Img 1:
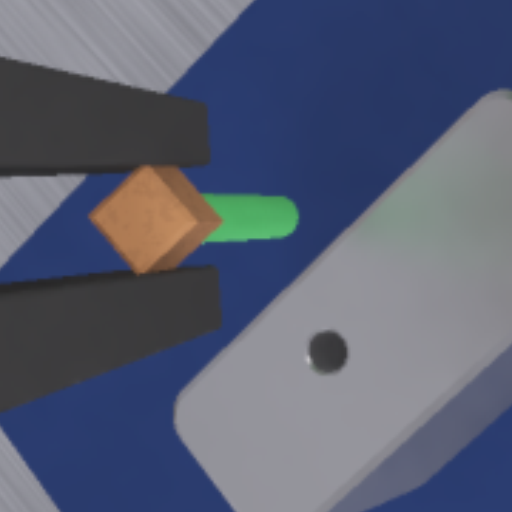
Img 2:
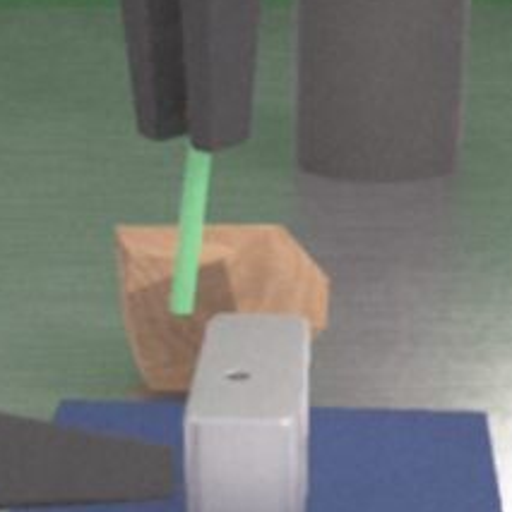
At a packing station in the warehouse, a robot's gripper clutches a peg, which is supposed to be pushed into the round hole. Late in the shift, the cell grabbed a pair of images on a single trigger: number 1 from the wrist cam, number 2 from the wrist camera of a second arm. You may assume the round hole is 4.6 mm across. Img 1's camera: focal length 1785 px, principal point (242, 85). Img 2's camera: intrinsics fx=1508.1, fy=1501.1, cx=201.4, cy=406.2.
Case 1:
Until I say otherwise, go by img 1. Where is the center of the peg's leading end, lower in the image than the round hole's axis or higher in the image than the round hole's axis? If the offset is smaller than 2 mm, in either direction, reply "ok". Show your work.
Tip at (277, 216), round hole at (326, 351)
Gap along the axis ≈ 9.8 mm
Pushed straight in, it lands at (315, 214)
Its miss has a component of 137.3 px up in the image
Scale that way ≈ 9.04 px/mm
Offset = 137.3 / 9.04 = 15.2 mm
Final answer: higher

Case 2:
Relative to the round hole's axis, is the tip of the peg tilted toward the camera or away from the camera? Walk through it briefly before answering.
If it were straight, the peg would be seen about 25° from end-on
It's seen about 14° from end-on
Its tail end leans 25 - 14 = 11° toward the camera, so its tip points away from the camera
Final answer: away
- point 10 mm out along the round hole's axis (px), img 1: (288, 360)
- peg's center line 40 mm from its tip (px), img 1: (166, 218)
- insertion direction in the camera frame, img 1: [0.44, 0.04, 0.90]
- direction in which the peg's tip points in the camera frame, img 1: [0.26, 0.07, 0.96]
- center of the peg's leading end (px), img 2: (180, 310)
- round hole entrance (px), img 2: (237, 375)
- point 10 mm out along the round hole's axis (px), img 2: (237, 327)
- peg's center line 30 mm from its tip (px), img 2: (198, 161)
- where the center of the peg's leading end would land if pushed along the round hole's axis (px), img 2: (181, 356)
